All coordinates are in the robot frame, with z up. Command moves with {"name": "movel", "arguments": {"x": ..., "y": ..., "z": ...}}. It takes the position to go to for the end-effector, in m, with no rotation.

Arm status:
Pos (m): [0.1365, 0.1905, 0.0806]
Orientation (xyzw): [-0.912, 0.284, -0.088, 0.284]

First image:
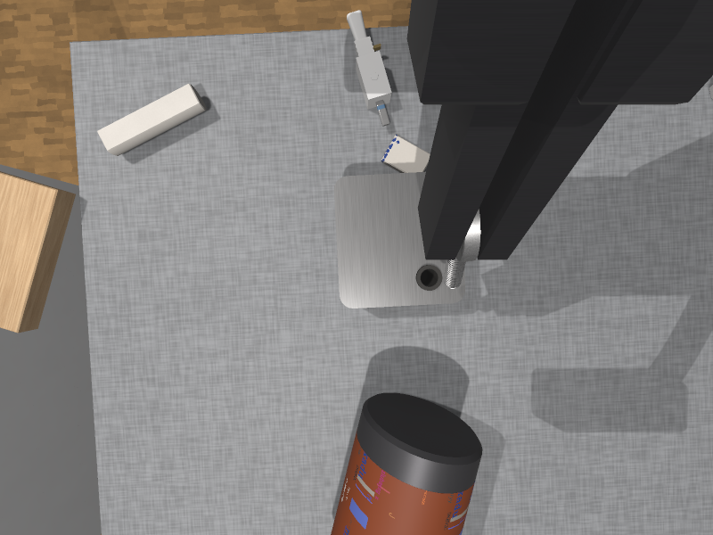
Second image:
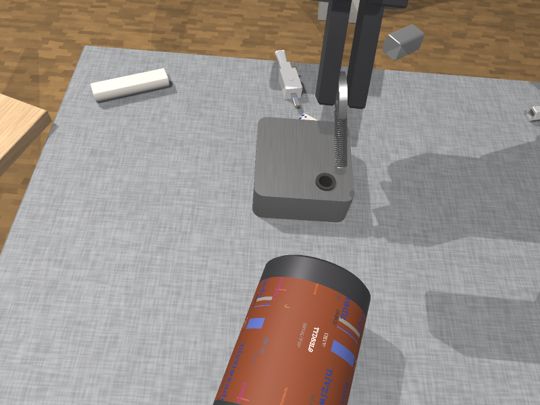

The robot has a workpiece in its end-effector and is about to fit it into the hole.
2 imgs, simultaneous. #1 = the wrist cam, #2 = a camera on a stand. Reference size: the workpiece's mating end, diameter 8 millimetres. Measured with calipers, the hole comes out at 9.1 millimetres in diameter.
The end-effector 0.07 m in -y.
{"name": "movel", "arguments": {"x": 0.1365, "y": 0.1205, "z": 0.0806}}
